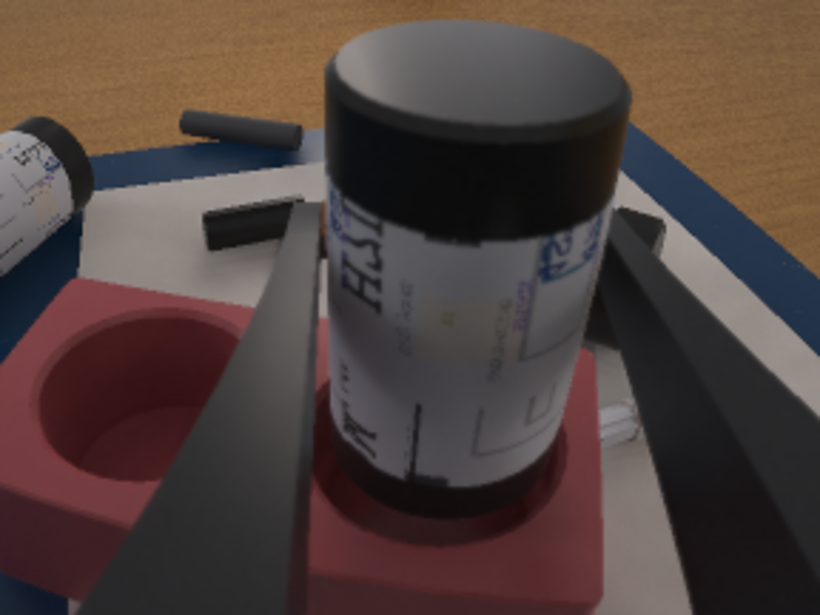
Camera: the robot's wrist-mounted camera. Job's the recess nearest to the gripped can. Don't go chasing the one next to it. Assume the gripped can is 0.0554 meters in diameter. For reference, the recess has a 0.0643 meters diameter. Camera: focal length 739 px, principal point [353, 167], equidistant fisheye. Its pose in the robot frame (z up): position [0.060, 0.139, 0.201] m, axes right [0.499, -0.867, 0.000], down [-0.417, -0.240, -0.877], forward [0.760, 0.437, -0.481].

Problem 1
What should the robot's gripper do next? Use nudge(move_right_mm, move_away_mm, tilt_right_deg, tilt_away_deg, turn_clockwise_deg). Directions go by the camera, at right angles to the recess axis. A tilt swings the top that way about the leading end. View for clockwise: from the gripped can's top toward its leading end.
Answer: nudge(-1.9, 0.3, 0, 0, 0)
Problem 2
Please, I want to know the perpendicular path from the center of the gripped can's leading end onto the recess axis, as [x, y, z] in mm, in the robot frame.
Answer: [-0.4, 1.9, 0.0]
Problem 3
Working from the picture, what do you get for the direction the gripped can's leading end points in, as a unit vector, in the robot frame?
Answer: [0.00, 0.00, -1.00]
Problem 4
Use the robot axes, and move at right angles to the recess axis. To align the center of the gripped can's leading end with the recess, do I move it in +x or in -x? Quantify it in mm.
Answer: 0.4 mm -x
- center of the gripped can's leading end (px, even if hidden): [442, 434]
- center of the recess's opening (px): [434, 435]
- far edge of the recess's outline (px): [444, 351]
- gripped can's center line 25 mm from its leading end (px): [450, 363]
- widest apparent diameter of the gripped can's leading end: 204 px
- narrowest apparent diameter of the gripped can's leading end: 151 px
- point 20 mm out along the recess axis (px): [440, 380]
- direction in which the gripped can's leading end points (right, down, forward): [0.00, 0.88, 0.48]
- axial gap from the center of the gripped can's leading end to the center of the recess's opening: 1.2 mm
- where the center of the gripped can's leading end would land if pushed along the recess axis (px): [441, 437]
